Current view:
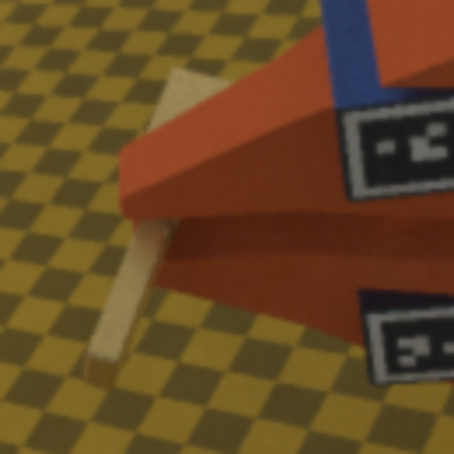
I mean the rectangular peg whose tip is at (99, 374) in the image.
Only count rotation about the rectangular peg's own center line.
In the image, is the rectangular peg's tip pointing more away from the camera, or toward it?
Toward
